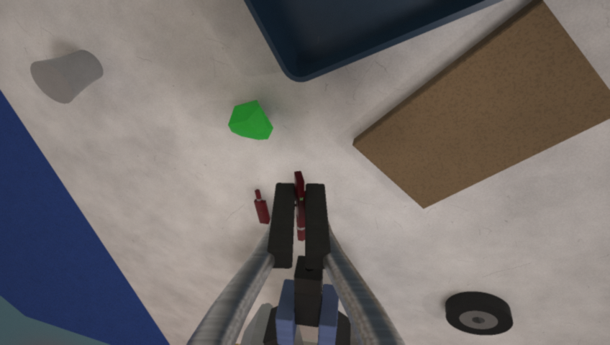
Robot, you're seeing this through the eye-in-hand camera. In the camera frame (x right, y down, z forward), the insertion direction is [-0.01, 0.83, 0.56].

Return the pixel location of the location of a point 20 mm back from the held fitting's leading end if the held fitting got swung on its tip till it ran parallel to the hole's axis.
[301, 204]
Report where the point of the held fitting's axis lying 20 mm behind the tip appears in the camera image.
[300, 203]
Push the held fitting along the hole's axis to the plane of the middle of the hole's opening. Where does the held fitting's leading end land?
[301, 266]
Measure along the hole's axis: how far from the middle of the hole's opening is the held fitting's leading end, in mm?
19.5 mm
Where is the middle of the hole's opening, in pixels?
[309, 267]
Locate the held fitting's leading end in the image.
[301, 238]
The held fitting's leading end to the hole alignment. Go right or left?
right
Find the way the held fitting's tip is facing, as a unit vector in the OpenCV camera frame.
[0.02, 0.85, 0.53]
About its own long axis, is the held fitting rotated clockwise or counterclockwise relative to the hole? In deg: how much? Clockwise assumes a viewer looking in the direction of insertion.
Hard to tell from this view: somewhere between 3° counterclockwise and 37° counterclockwise. A closer look or another angle would help.
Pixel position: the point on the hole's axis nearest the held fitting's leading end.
[309, 239]
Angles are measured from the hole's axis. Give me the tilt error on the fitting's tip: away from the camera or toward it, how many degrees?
Toward the camera, 2°
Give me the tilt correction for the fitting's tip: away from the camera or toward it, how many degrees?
Away from the camera, 2°
